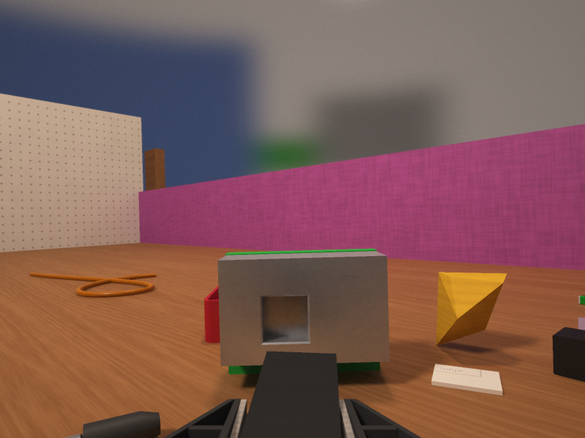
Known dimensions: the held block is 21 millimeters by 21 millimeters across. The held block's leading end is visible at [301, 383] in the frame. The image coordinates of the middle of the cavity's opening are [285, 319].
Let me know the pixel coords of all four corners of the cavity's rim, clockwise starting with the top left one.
[261, 297], [307, 296], [308, 341], [262, 343]
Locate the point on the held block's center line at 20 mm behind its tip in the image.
[296, 428]
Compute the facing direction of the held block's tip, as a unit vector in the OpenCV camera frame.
[0.08, -0.14, 0.99]
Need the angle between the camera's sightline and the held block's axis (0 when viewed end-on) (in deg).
32°
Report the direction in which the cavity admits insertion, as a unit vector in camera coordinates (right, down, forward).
[0.00, 0.00, 1.00]
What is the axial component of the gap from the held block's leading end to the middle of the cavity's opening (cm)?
7.2 cm
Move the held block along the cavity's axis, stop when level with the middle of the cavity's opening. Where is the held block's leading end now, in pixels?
[298, 320]
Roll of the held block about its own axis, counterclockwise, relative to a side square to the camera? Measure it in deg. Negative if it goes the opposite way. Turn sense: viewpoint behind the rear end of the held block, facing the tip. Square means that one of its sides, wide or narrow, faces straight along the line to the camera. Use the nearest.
6
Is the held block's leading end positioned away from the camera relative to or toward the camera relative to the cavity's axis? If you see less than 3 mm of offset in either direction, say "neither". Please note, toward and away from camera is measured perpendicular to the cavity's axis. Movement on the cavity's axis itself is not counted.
neither
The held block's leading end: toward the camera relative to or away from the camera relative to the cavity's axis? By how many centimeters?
0.0 cm
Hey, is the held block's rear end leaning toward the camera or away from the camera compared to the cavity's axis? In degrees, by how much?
Away, 8°
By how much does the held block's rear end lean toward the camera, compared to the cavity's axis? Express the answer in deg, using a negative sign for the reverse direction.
-8
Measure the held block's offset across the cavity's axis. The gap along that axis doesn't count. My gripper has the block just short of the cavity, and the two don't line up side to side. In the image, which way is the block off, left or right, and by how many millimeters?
Right, 6 mm
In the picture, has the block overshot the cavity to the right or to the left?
It has overshot to the right.
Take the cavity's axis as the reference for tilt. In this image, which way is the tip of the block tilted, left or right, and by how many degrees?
Right, 5 degrees
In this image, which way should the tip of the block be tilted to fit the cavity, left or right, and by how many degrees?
Left, 5 degrees
